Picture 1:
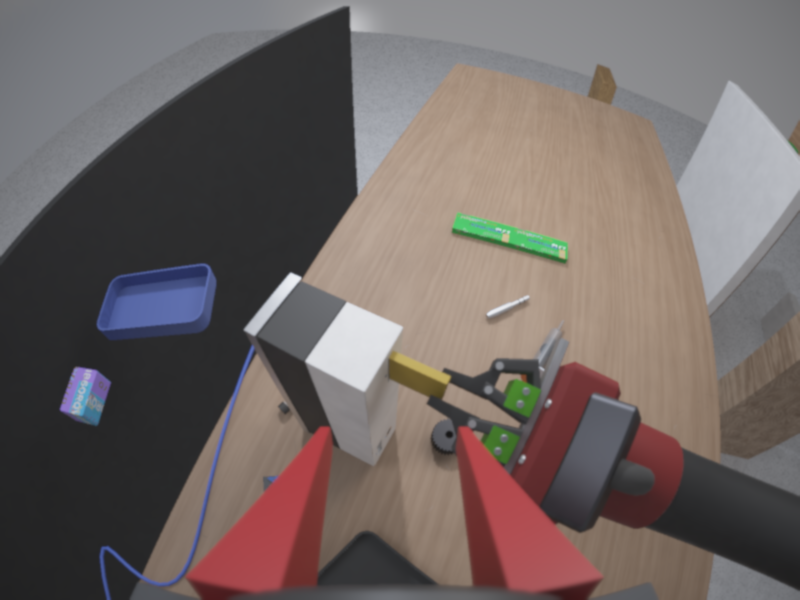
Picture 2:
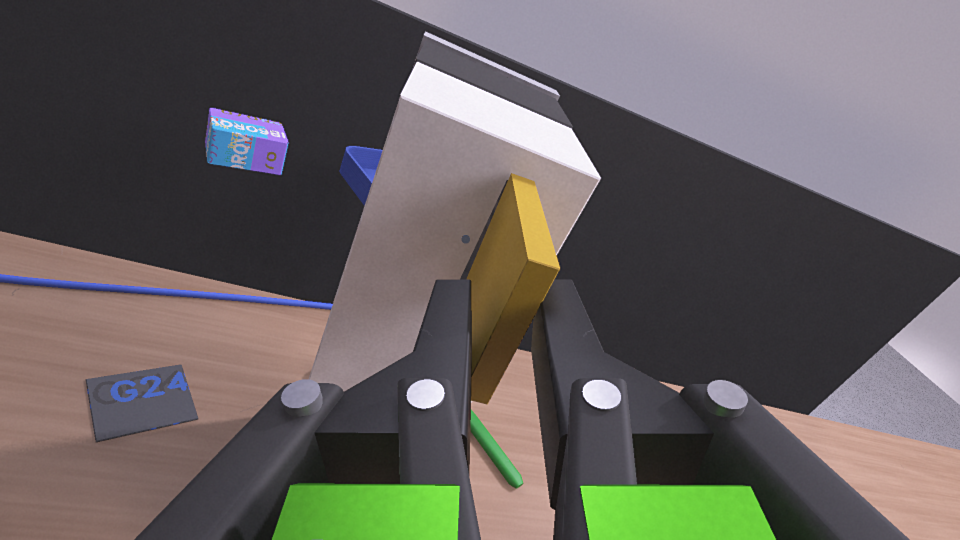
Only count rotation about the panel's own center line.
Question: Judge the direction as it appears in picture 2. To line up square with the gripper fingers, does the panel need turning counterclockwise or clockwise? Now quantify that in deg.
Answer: 20 degrees counterclockwise

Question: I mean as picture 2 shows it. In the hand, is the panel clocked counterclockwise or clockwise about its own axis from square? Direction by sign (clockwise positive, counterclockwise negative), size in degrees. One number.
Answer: +20

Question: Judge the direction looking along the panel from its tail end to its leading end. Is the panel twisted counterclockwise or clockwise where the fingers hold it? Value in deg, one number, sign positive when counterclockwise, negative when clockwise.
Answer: -20

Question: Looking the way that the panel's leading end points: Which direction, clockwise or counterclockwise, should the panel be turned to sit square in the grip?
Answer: counterclockwise
